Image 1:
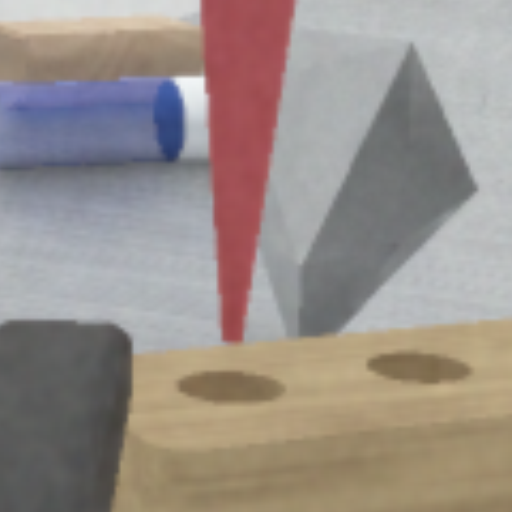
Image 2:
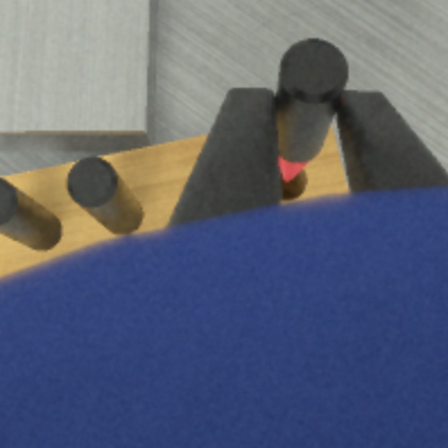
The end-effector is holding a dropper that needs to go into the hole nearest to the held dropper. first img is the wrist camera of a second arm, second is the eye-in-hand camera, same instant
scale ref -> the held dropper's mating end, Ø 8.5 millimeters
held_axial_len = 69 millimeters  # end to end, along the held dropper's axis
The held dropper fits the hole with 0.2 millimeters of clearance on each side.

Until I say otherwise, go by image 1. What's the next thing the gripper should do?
It's lined up and straight, so guide it straight in.
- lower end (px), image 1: (232, 340)
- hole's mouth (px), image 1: (230, 387)
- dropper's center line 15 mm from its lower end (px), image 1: (240, 157)
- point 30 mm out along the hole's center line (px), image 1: (248, 16)
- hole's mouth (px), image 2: (286, 180)
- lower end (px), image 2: (287, 177)
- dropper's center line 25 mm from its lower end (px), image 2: (294, 149)
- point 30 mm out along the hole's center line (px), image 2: (294, 146)
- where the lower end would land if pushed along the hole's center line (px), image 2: (286, 181)
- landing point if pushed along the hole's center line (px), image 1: (229, 386)
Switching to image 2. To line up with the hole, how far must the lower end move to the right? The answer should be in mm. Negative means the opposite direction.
-0.1
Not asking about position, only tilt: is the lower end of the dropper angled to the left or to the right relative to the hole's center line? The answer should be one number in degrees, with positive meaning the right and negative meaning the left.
0
